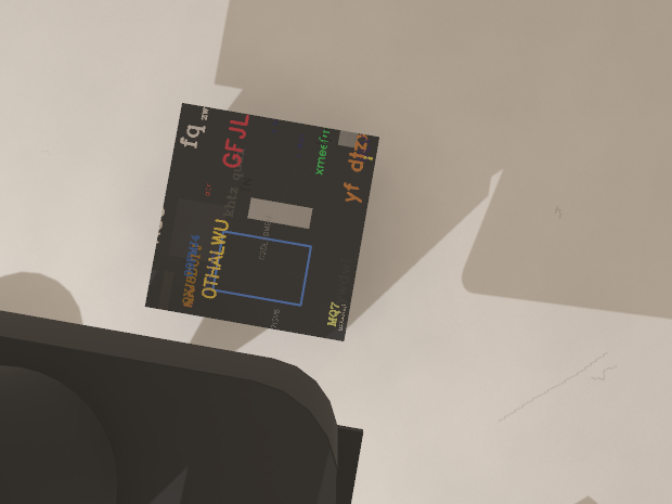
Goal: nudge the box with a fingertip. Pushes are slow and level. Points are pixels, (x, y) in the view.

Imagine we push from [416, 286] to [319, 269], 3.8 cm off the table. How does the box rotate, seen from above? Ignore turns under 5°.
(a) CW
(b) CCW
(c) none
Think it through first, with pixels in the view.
In the view, it goes mostly left.
The center of mass is at [269, 228].
The push's line passes below the center of mass.
Pushing left, below the center of mass, turns it clockwise.
Answer: a
